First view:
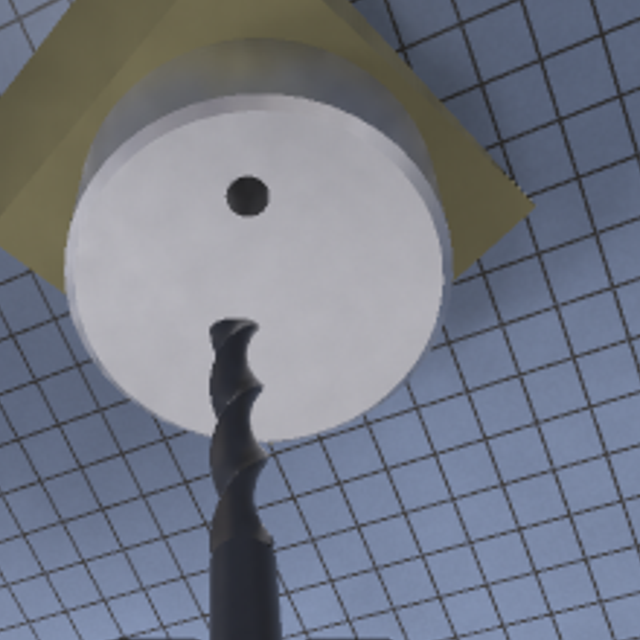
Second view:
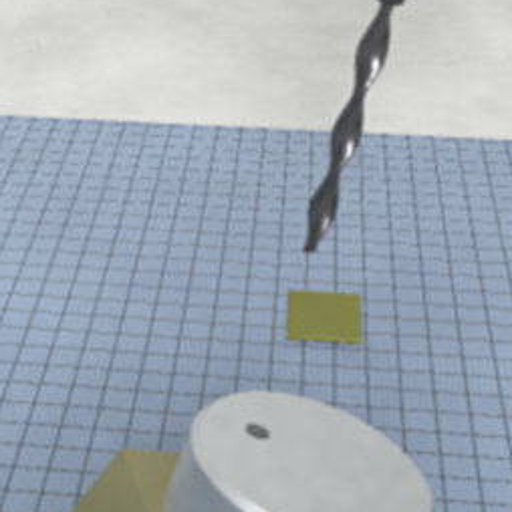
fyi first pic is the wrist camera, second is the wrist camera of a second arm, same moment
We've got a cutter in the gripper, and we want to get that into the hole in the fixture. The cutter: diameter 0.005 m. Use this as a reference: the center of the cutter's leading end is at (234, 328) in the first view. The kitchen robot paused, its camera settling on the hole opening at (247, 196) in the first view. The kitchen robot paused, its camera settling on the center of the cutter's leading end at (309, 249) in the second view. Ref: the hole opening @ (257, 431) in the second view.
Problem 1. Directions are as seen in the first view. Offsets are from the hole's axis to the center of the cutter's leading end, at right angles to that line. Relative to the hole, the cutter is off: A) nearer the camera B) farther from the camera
A
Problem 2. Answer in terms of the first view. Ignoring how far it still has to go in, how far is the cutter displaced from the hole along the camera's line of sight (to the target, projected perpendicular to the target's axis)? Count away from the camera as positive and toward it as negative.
-3.9 mm
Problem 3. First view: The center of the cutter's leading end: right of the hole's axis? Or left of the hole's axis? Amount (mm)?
Left, 1.3 mm
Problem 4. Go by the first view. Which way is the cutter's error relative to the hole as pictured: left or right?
Left
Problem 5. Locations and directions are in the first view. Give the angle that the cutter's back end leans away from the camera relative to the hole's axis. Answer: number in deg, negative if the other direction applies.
-6
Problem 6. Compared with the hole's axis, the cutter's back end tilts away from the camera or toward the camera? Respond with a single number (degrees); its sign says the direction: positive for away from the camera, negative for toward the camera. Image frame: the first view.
-6
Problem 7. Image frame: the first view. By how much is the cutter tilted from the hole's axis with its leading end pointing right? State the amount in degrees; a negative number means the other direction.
-1
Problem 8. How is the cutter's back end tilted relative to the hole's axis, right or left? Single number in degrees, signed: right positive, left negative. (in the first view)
1
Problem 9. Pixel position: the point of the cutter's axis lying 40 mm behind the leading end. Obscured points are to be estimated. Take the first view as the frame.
(243, 562)
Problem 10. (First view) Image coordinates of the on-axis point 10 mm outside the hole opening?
(247, 234)
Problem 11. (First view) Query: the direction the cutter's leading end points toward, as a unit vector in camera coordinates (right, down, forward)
[-0.03, -0.59, 0.81]
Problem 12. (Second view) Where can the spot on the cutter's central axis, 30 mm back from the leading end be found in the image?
(366, 69)
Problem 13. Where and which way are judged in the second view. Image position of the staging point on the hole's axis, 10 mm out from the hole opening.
(275, 388)
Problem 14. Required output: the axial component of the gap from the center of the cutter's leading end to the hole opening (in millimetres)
37.5 mm
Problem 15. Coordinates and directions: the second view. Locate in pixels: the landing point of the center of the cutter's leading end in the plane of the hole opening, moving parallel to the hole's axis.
(238, 423)
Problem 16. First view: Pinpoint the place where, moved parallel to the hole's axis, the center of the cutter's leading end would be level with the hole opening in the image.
(237, 166)
